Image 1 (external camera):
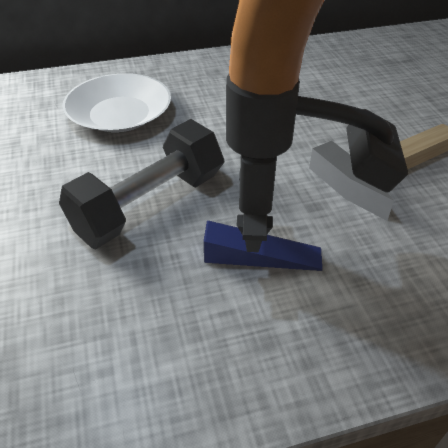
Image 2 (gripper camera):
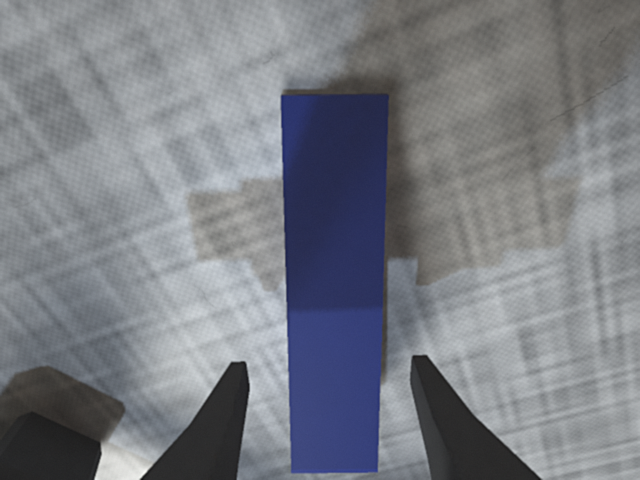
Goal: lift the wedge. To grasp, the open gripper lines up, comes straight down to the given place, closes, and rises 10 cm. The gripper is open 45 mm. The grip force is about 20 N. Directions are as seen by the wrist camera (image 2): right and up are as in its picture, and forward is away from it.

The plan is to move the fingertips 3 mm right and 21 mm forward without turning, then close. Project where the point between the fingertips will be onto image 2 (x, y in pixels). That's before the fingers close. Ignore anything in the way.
[336, 350]

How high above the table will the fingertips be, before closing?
12 mm

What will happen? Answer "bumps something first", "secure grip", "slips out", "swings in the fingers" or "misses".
secure grip

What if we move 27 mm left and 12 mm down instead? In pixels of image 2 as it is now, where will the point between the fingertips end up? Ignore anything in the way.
[232, 413]

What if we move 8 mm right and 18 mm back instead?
[364, 394]

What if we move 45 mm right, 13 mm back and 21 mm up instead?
[514, 300]
